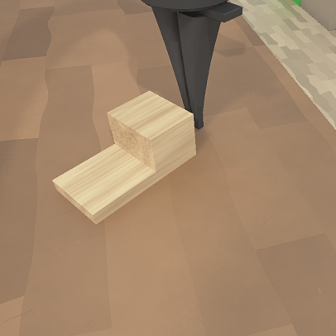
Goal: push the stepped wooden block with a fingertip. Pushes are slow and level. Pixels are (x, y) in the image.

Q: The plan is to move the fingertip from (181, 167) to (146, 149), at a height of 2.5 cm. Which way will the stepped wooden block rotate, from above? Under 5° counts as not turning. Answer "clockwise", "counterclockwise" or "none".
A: clockwise
